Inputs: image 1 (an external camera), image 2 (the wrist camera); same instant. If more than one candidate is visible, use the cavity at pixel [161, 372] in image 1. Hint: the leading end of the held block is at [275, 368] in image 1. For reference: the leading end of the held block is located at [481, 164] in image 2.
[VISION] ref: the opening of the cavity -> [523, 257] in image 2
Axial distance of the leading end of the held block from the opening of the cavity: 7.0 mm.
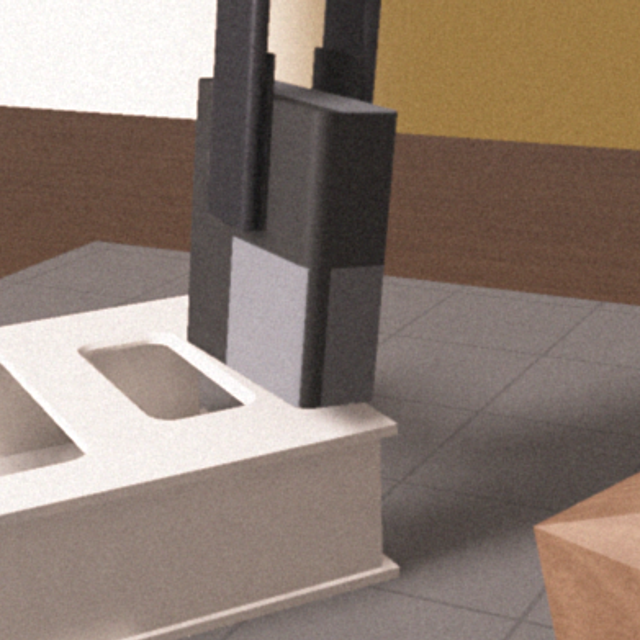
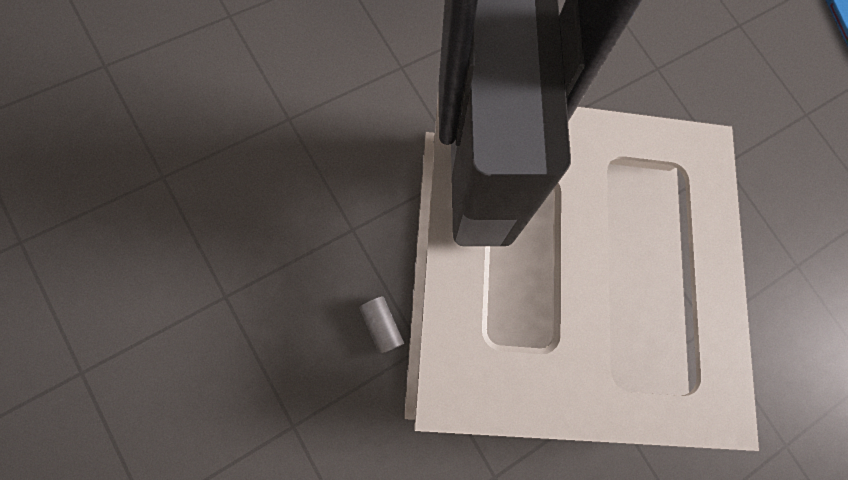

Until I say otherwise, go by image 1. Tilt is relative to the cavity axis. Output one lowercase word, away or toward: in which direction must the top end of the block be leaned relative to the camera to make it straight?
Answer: toward
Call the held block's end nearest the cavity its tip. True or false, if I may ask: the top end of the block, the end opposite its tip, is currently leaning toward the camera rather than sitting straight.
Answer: False
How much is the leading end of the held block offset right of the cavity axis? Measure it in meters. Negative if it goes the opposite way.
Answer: 0.0282
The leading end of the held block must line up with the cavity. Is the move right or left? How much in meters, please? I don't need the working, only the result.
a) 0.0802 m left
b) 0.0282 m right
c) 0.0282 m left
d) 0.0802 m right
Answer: c
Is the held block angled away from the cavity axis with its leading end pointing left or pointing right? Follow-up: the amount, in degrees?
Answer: left, 6°
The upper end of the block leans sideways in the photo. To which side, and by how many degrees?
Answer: Right, 6°
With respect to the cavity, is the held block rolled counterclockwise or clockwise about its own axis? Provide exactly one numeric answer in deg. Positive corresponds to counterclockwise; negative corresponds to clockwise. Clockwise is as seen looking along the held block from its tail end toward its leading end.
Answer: 4
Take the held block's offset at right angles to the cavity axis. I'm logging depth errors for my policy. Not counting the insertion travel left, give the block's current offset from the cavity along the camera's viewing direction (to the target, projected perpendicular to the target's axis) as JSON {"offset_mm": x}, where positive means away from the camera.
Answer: {"offset_mm": -21.7}
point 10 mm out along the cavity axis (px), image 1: [159, 335]
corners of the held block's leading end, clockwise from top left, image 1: [181, 339], [254, 332], [379, 401], [299, 411]
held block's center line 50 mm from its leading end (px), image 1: [288, 163]
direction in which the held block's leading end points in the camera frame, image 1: [-0.08, 0.95, 0.31]
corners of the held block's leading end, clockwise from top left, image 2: [449, 88], [508, 88], [516, 246], [452, 246]
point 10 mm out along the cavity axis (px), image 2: [532, 251]
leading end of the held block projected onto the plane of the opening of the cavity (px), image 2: [477, 171]
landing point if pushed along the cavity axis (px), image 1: [276, 395]
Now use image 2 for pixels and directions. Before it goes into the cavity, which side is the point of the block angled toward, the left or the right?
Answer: It's angled toward the right.
